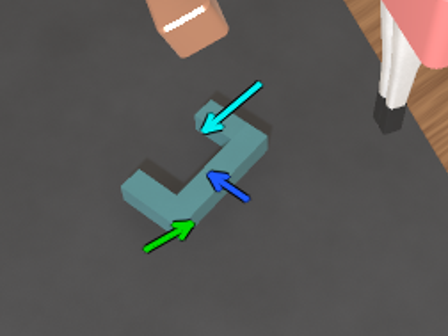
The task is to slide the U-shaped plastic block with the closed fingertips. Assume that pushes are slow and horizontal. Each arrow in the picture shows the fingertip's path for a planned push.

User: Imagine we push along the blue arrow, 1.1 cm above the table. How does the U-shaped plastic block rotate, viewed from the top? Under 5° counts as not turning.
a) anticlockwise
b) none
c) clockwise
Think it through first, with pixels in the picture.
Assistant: The push goes from (246, 198) to (210, 174).
In the picture, it goes mostly left.
The center of mass is at (203, 172).
The push's line passes through the center of mass.
Pushing left, through the center of mass, slides it with almost no turn.
Answer: b
